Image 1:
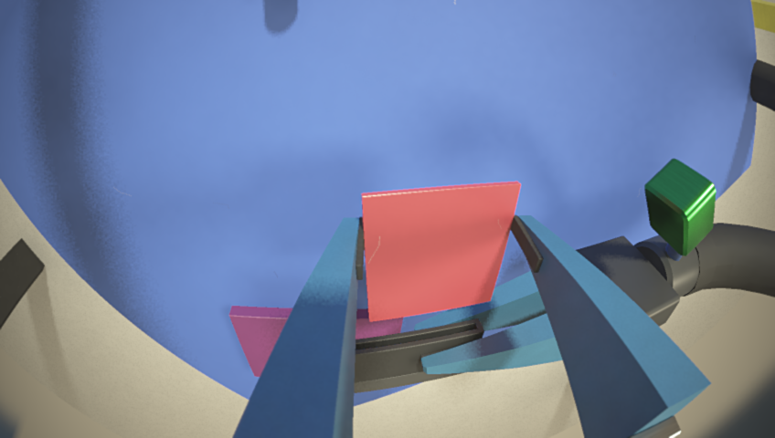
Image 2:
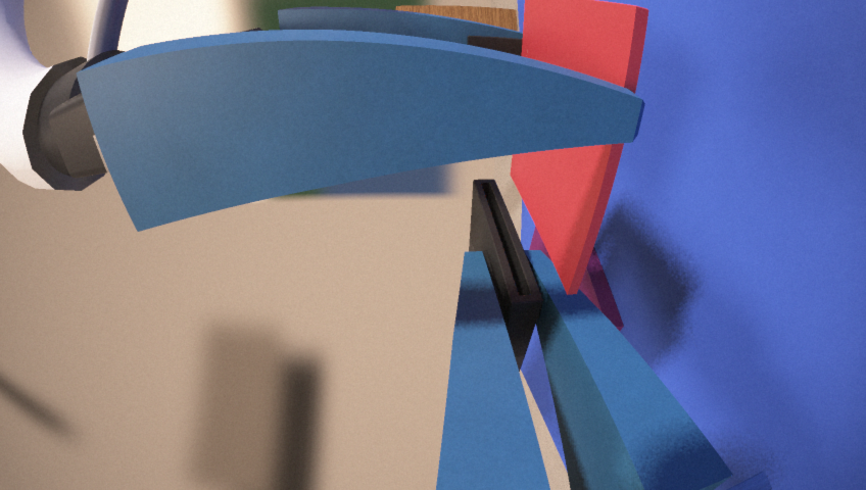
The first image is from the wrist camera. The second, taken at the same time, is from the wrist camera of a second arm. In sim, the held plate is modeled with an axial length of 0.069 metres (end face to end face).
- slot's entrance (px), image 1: [416, 337]
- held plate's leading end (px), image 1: [432, 310]
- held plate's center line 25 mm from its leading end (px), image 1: [437, 274]
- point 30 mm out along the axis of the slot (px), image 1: [421, 297]
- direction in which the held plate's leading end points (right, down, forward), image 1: [0.00, 0.83, 0.55]
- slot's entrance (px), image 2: [501, 227]
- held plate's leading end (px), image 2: [537, 222]
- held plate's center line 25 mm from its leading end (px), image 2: [550, 152]
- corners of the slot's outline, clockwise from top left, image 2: [481, 182], [489, 182], [531, 293], [519, 294]
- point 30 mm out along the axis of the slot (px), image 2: [511, 150]
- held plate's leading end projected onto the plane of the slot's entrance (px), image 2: [533, 243]
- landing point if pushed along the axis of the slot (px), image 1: [430, 320]

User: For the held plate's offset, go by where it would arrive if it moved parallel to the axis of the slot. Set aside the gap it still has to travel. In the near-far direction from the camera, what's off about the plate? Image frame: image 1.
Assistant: It's too far from the camera.

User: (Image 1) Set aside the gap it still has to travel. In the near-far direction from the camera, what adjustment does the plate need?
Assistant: Move it nearer the camera.

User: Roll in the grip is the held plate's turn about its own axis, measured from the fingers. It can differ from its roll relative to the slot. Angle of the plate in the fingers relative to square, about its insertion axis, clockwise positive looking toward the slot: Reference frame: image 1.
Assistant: -9°

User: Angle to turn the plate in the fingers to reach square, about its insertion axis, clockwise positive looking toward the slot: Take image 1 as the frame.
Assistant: +9°

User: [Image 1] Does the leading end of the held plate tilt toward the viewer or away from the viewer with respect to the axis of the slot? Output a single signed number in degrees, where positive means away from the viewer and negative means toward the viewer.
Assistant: 0
